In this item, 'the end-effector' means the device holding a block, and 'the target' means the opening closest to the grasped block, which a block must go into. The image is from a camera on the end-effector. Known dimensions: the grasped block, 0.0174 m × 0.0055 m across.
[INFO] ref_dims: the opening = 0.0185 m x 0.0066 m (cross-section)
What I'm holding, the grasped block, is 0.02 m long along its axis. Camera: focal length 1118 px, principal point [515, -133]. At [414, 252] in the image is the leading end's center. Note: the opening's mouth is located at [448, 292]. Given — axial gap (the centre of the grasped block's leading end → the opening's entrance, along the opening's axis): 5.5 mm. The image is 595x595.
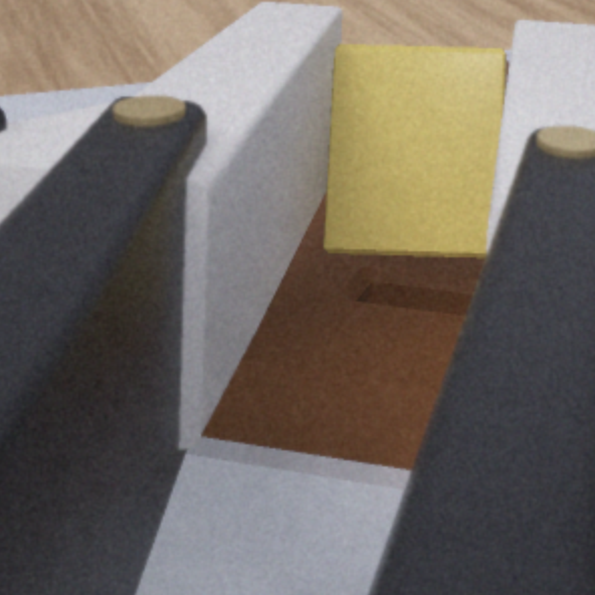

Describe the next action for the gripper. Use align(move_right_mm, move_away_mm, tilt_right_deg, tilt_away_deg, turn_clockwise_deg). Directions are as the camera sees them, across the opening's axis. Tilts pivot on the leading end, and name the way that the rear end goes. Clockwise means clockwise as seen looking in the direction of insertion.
align(3.7, 3.2, 1, -13, 8)
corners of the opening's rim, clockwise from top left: [371, 269], [541, 291], [531, 318], [352, 294]
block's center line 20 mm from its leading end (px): [422, 49]
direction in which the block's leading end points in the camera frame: [-0.03, 0.98, -0.17]
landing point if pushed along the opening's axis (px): [411, 305]
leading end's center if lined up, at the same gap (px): [451, 240]
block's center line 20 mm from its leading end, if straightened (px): [424, 54]
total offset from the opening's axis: 4.9 mm
